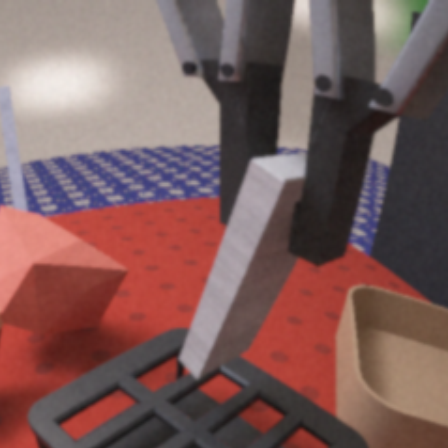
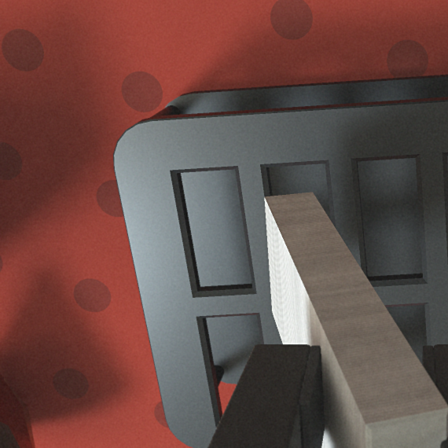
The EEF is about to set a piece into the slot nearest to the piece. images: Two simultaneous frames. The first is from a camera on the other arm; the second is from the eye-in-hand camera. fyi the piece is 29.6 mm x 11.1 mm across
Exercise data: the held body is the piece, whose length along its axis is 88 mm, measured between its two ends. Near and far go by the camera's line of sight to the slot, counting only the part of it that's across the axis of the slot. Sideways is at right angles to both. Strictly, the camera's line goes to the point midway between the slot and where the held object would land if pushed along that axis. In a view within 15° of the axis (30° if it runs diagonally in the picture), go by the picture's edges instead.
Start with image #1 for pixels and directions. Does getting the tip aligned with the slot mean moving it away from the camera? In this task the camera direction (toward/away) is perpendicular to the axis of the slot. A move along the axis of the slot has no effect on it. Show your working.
Image #1: tip at (214, 355), slot at (209, 391)
Image #2: tip at (291, 252), slot at (302, 228)
Let g be the gap along the axis, d the offset away from image #1's camera, and s the offset to the right in image #1
s ≈ 0.6 mm
In image #1 it looks 14.9 mm out along the axis: 0.76 g + 0.65 d = 14.9
In image #2 it looks -0.4 mm across the axis (right is positive): -0.89 d + 0.46 s = -0.4
Solving: g = 19.0 mm, d = 0.8 mm
Final answer: no
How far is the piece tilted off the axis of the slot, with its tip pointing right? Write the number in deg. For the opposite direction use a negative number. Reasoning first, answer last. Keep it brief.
Tip at (214, 355)
50 mm back along its center line: (257, 263)
If it were straight, that would be at (226, 239)
The difference has a component of 32.2 px right
At about 3.03 px/mm, that's 32.2 / 3.03 = 10.6 mm
Its tail end leans asin(10.6 / 50) = 12° that way, so its tip points left
Final answer: -12
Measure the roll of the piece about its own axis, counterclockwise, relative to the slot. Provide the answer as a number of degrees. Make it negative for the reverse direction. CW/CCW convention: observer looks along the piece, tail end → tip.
-4
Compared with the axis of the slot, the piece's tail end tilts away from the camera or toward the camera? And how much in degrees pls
toward, 13°
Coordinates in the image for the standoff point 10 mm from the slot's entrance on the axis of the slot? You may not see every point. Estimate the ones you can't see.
(211, 373)
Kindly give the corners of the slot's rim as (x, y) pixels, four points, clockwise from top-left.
(169, 400), (221, 367), (246, 383), (195, 419)
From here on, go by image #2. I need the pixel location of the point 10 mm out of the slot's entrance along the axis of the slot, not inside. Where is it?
(297, 242)
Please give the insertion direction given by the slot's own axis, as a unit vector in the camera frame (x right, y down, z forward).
[0.00, -0.34, 0.94]
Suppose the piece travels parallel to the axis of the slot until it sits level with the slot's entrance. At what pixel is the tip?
(301, 224)
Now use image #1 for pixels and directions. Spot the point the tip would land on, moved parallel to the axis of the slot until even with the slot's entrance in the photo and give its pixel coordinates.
(210, 390)
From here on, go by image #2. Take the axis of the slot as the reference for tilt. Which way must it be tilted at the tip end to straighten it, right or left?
right
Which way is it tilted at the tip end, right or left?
left
